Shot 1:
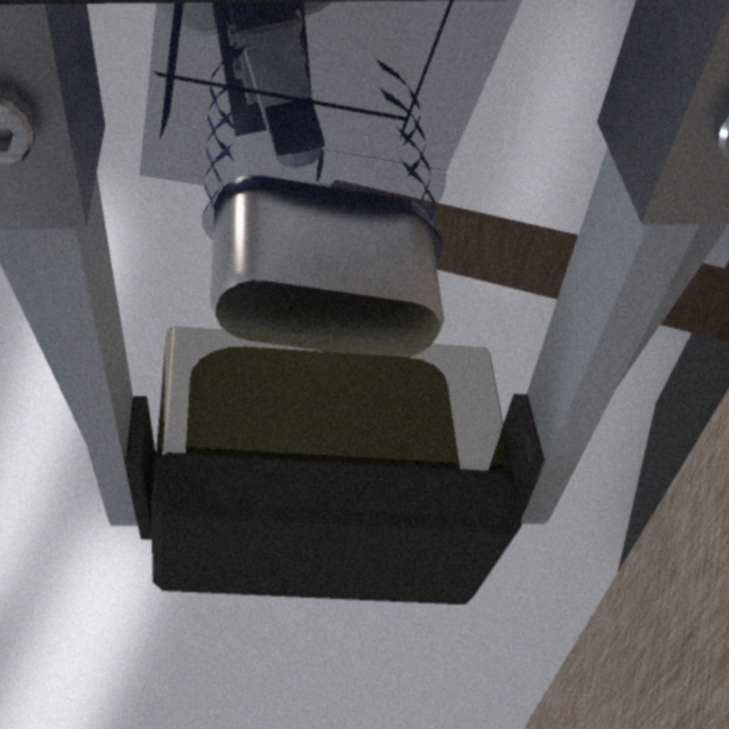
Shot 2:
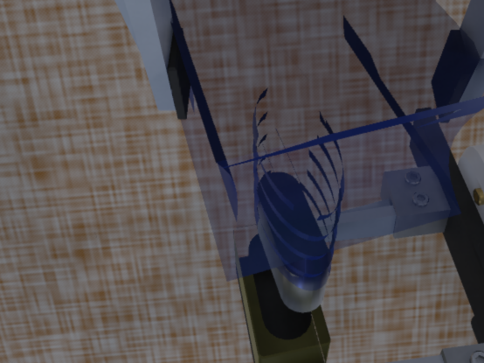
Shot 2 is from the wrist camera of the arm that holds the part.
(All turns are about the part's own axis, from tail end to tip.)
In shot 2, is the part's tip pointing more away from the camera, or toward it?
away
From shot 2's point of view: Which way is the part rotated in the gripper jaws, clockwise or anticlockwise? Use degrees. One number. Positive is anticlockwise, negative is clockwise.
19
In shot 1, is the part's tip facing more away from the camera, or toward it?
toward
